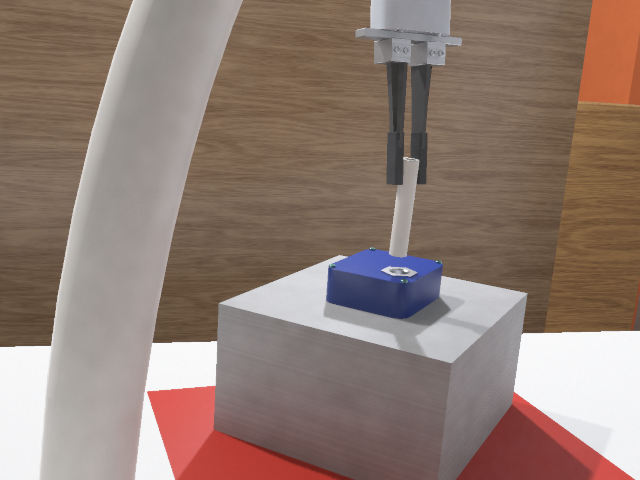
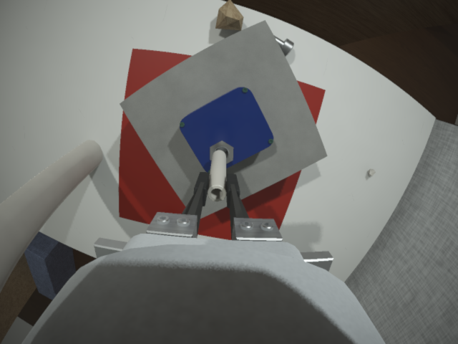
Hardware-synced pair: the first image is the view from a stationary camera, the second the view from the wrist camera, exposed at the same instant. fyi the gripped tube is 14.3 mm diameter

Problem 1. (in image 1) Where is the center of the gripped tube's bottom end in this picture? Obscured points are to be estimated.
(397, 254)
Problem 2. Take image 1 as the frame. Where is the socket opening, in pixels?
(399, 271)
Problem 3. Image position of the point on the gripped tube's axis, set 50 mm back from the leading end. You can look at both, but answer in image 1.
(405, 193)
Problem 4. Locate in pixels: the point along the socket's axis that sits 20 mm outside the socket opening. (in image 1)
(401, 247)
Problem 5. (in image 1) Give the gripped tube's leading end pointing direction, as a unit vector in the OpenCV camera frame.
[-0.10, 0.96, 0.27]
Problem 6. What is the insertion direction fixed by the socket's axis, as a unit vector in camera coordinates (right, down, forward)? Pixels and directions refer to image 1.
[-0.07, 0.97, 0.23]
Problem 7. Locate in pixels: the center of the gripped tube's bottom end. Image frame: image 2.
(219, 156)
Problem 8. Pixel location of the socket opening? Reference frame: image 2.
(221, 153)
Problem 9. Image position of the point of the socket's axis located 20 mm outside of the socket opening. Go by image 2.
(221, 159)
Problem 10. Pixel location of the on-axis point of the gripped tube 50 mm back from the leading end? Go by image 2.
(217, 177)
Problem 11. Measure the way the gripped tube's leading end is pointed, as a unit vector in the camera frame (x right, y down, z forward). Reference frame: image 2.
[-0.02, -0.42, 0.91]
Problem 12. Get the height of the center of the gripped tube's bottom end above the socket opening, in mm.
13.9 mm
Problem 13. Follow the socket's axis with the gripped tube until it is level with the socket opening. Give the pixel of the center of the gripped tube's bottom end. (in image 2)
(219, 152)
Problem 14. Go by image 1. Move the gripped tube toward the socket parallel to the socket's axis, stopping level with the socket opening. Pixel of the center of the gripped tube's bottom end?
(396, 271)
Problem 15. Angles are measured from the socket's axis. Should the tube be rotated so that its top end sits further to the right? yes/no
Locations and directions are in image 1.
no
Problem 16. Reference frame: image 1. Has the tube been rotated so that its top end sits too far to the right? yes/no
yes
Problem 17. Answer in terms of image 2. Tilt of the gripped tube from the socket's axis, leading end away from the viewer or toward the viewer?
toward
